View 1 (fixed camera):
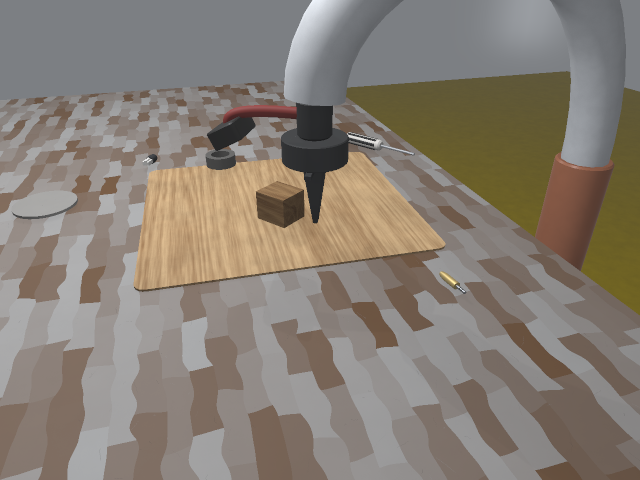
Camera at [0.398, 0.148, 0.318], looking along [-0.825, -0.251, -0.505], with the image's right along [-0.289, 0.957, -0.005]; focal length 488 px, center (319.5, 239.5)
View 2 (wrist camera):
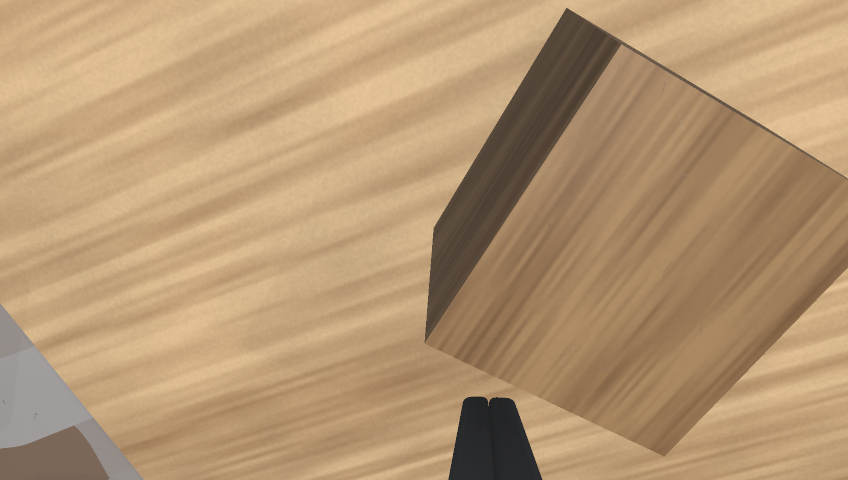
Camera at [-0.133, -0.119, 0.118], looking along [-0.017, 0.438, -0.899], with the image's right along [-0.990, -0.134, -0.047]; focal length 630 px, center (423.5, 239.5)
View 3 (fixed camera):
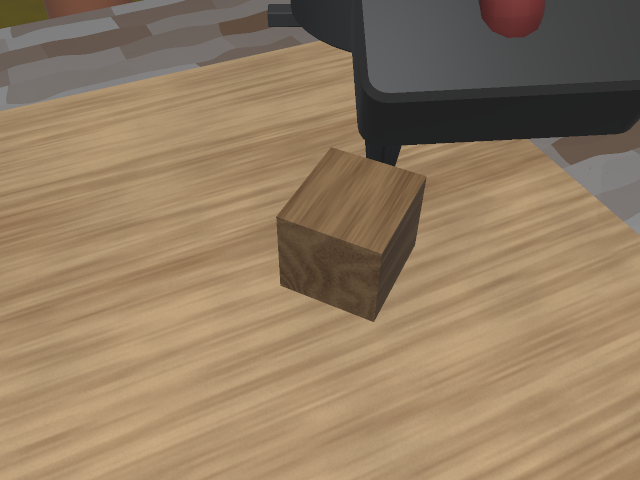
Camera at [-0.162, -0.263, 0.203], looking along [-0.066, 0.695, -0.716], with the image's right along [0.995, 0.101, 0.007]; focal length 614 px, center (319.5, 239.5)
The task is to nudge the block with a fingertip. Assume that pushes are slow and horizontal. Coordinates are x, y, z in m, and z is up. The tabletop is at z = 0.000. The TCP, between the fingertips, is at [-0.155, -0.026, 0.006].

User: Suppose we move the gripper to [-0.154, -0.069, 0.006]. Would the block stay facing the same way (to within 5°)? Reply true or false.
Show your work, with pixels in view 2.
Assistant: The push goes from [488, 405] to [522, 235].
In view 2, it goes mostly up.
The center of mass is at [613, 221]. Projected to the push's height, it's at [596, 191].
The push's line passes left of the center of mass.
Pushing up, left of the center of mass, turns it clockwise.
Answer: false

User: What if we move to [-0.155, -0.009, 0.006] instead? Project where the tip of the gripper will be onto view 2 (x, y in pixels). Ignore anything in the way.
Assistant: [475, 459]
